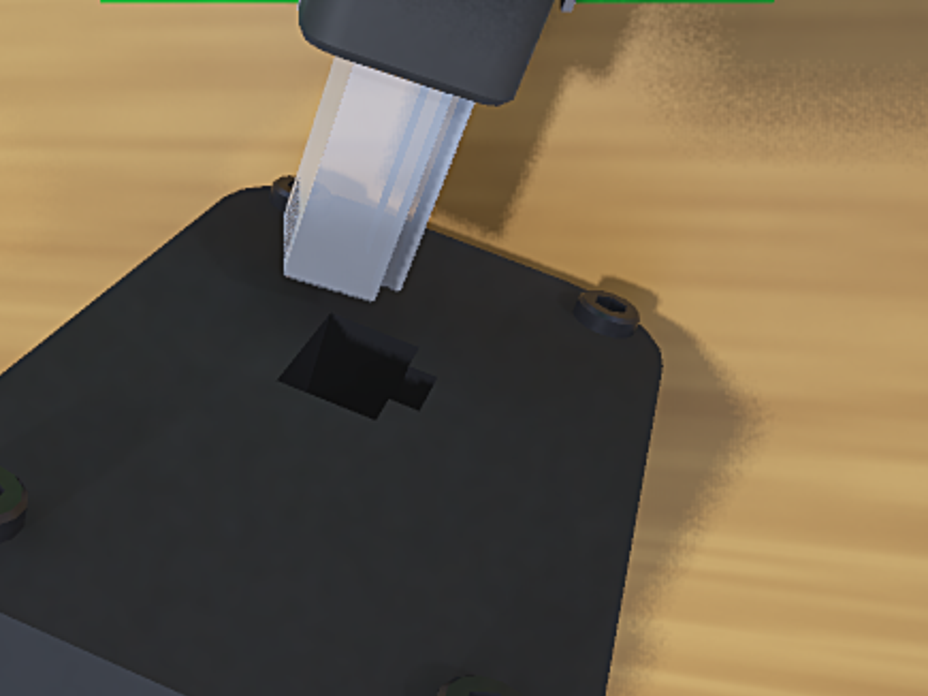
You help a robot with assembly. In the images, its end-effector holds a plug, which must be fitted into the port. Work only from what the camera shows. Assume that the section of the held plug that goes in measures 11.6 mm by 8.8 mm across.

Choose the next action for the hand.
Tilt the plug's tail end 3° left and 4° to the near side, pivoting on its leading end. Twist it 19° clockwise, as seen from its tail end. Shift the plug 3.9 mm right and 8.0 mm to the near side. Then guide it straight in.
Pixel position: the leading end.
(325, 258)
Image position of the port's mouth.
(351, 363)
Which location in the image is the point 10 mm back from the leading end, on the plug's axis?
(372, 125)
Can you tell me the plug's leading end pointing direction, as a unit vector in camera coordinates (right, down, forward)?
[-0.29, 0.78, 0.55]
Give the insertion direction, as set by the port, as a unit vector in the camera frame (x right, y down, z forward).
[-0.24, 0.76, 0.60]
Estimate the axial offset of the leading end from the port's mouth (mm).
3.3
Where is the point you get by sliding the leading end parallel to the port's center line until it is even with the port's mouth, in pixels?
(314, 298)
